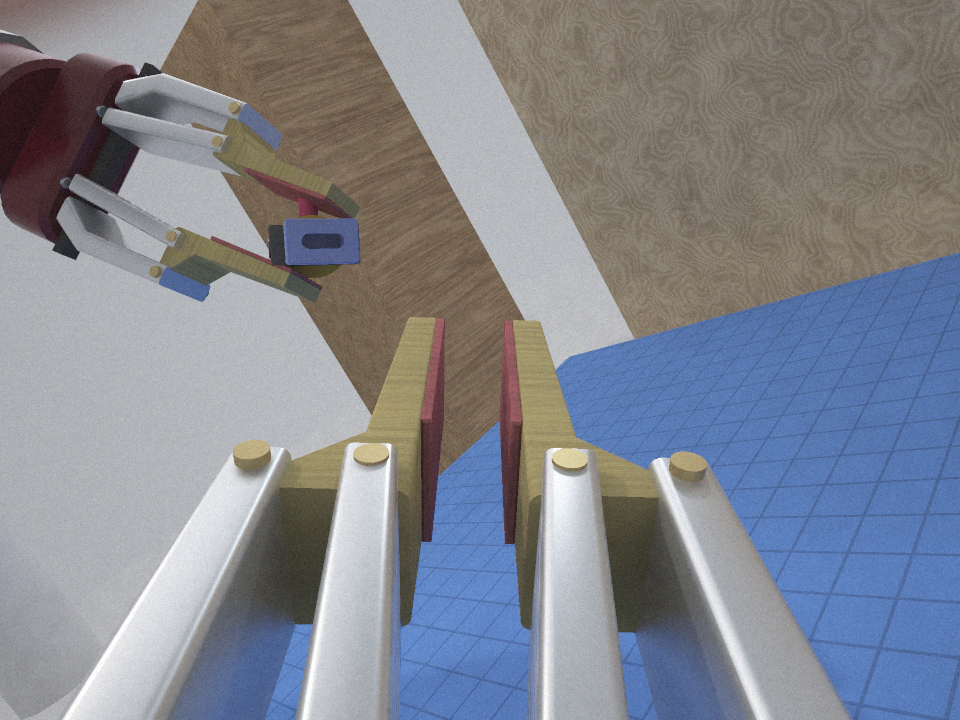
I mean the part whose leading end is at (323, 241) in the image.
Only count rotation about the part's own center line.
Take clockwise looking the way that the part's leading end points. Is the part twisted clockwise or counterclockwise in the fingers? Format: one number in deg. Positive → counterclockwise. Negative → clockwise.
-28
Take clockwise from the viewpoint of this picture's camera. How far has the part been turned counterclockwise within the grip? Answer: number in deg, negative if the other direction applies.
28
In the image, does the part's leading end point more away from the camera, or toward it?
Toward
